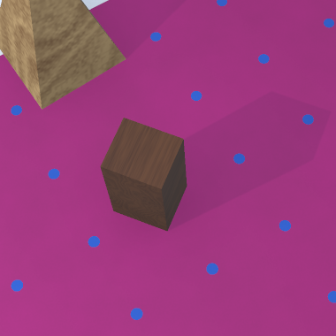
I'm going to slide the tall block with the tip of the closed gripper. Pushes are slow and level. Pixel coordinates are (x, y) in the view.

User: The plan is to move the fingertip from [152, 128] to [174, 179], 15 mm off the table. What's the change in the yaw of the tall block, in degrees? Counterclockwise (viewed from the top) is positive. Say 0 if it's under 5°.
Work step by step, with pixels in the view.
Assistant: In the view, it goes mostly down.
The center of mass is at [146, 177]. Projected to the push's height, it's at [148, 188].
The push's line passes right of the center of mass.
Pushing down, right of the center of mass, turns it clockwise.
Answer: -33
